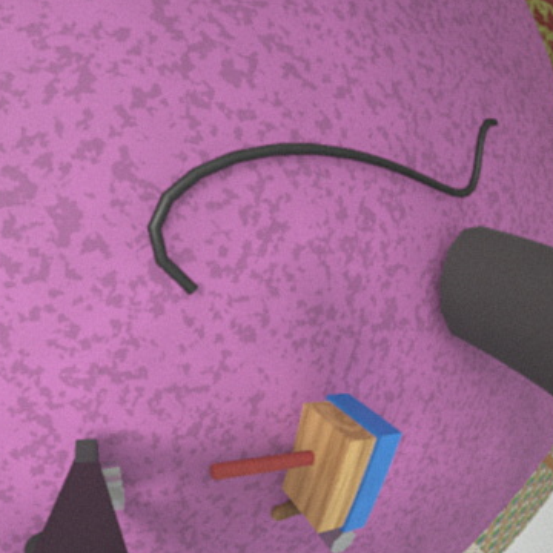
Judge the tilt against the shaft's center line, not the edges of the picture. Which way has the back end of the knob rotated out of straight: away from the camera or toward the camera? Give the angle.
Away from the camera, 6.2°
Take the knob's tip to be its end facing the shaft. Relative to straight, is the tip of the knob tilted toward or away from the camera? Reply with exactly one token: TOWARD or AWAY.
TOWARD
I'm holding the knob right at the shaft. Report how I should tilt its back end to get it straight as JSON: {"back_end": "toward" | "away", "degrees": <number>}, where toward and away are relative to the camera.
{"back_end": "toward", "degrees": 6.2}
